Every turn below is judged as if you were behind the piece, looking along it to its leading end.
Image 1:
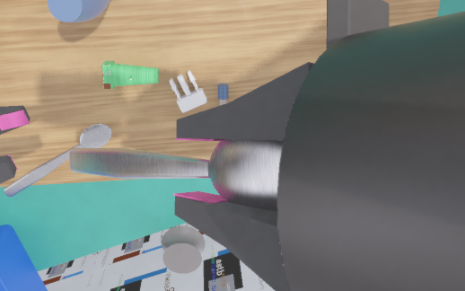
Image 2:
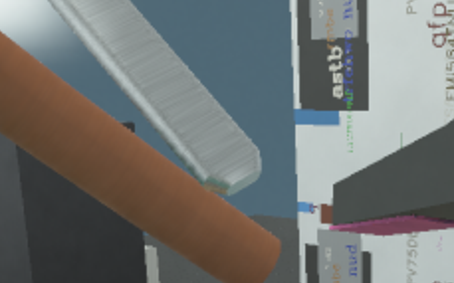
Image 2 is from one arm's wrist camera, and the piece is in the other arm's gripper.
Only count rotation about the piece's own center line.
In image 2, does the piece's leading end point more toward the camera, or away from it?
Toward
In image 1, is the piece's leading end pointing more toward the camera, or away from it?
Away
